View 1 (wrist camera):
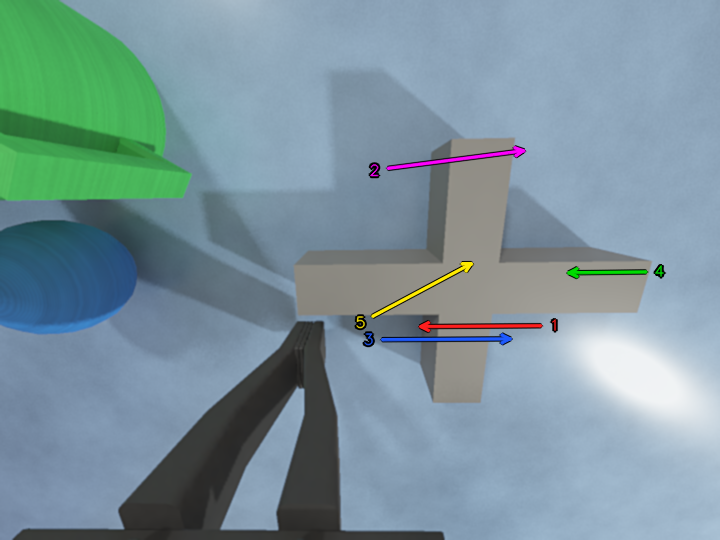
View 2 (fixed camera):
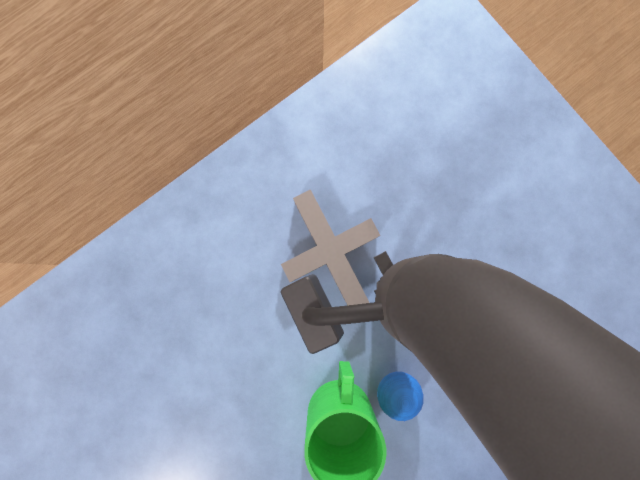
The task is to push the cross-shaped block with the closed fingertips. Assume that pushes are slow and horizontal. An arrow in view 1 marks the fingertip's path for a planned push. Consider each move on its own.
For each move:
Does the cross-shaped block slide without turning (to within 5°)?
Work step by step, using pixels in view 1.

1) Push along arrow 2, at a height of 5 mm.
Center of mass: [456, 278]
Path: [388, 168] to [523, 150]
Looking along the push, its line passes 57 mm left of the center of mass.
Pushing on the left turns it clockwise.
Answer: No.

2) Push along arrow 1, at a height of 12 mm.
Center of mass: [456, 278]
Path: [540, 325] to [420, 326]
Looking along the push, its line passes 29 mm left of the center of mass.
Pushing on the left turns it clockwise.
Answer: No.
